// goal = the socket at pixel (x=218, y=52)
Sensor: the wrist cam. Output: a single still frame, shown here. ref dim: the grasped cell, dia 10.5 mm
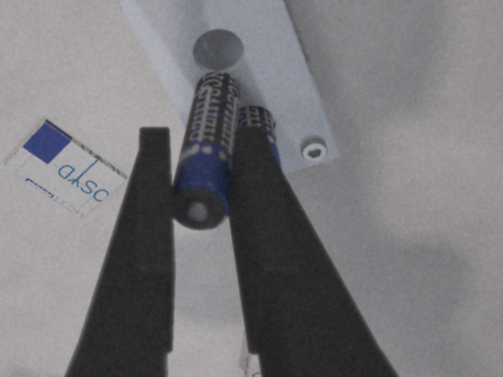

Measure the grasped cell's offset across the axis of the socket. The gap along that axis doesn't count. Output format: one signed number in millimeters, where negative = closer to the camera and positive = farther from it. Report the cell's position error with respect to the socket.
9.1
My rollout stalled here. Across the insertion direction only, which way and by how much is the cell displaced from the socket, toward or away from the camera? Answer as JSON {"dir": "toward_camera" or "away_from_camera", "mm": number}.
{"dir": "away_from_camera", "mm": 9.1}
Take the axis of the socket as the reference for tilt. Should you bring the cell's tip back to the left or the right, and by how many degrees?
The left, 6°
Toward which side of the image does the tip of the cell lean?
Right
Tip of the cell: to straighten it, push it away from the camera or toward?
Toward
